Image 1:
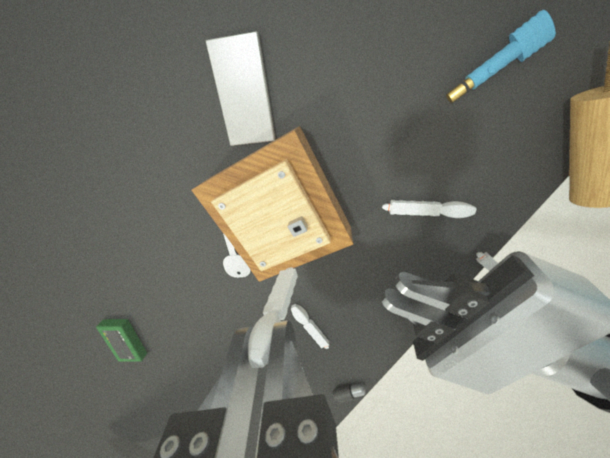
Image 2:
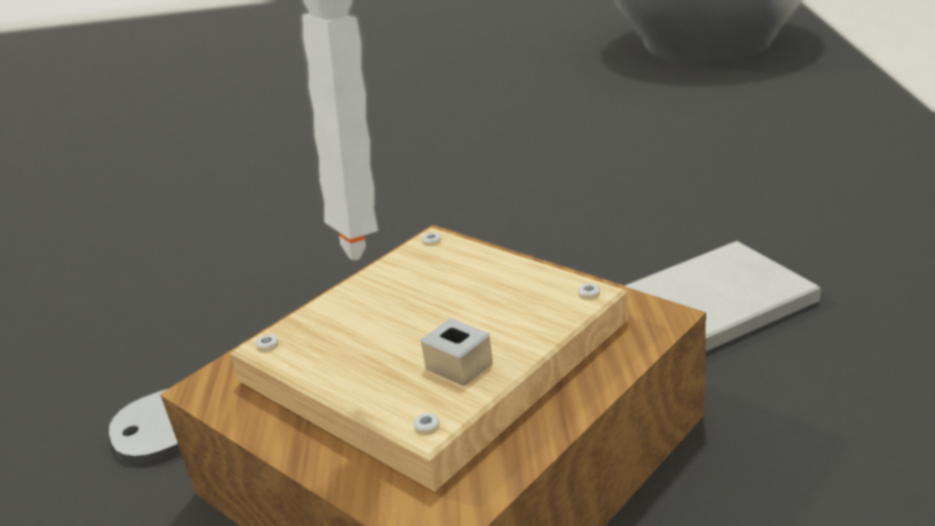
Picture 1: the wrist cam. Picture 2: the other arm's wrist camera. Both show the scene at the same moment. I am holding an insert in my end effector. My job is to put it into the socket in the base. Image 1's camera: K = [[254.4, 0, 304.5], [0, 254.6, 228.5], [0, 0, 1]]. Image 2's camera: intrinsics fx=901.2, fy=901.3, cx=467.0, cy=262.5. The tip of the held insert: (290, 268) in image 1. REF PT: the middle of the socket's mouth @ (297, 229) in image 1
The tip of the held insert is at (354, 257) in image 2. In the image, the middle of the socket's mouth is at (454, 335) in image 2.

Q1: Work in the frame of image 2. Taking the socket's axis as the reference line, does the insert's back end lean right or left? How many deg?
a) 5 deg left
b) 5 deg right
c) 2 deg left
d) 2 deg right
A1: b

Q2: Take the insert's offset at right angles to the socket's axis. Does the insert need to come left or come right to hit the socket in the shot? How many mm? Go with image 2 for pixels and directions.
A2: Right, 15 mm

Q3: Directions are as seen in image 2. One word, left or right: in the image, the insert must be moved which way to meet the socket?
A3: right

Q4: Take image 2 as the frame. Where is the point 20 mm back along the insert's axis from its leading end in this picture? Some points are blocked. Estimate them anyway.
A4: (342, 143)

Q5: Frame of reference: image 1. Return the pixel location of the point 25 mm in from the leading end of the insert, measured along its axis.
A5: (281, 295)

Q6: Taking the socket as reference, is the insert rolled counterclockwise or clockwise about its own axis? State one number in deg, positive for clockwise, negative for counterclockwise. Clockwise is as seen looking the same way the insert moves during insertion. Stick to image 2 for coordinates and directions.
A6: 14

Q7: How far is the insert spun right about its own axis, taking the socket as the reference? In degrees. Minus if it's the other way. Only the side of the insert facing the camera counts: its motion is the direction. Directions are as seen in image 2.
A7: -14

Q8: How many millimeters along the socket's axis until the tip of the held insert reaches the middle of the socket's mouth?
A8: 20 mm

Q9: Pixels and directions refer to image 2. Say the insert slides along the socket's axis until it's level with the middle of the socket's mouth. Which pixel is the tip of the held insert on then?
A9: (374, 355)

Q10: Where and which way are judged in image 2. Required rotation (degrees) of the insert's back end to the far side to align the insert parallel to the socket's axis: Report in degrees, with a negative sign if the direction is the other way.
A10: -4

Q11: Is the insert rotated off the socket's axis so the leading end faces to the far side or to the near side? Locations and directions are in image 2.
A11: near side

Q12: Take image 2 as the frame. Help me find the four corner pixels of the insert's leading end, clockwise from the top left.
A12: (348, 256), (354, 254), (360, 258), (353, 260)

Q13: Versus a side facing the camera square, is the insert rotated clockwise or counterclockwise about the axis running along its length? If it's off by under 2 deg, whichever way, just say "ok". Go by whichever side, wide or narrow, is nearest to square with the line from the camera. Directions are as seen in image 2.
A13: counterclockwise

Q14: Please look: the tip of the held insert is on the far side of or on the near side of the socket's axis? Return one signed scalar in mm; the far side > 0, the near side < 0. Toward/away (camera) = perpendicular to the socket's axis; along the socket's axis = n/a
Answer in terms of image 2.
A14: -2

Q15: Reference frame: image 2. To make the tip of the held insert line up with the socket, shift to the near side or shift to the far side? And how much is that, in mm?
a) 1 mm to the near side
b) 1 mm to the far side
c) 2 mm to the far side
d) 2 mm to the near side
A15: c

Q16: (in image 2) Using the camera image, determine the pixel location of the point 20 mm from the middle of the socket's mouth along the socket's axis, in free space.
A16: (440, 239)

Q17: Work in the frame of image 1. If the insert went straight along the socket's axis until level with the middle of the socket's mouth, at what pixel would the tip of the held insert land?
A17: (295, 249)

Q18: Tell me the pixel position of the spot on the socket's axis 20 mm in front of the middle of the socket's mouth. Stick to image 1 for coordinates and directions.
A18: (292, 246)

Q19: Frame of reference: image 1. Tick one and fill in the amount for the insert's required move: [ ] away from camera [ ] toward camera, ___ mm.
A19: Toward camera, 15 mm
